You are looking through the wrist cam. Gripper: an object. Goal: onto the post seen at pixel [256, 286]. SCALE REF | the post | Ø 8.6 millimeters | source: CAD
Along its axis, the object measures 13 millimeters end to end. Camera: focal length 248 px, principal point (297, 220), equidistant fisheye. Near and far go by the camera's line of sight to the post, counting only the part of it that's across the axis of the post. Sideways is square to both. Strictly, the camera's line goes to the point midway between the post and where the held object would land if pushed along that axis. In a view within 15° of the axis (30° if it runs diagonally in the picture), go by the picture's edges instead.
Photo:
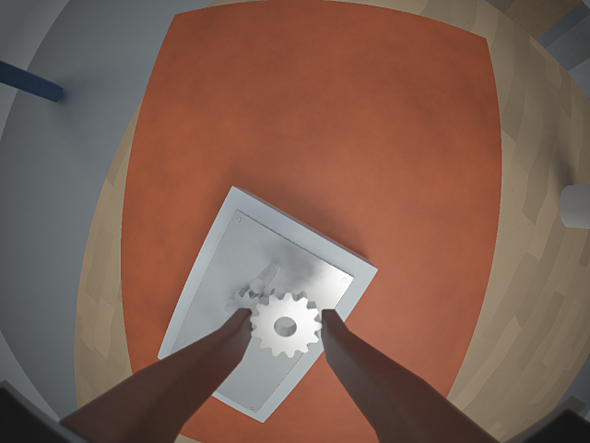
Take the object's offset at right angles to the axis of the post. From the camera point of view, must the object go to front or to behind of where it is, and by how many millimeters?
To front, 5.8 mm

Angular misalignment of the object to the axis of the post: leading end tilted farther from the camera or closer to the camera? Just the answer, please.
farther

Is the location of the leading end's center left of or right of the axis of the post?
right

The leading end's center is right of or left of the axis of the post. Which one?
right

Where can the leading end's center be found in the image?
(286, 317)

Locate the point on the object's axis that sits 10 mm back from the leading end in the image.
(285, 324)

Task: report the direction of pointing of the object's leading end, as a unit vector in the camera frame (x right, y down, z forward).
[0.00, 0.03, 1.00]

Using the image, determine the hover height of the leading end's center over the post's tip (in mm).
2.3

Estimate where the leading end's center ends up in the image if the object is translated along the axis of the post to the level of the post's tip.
(287, 315)
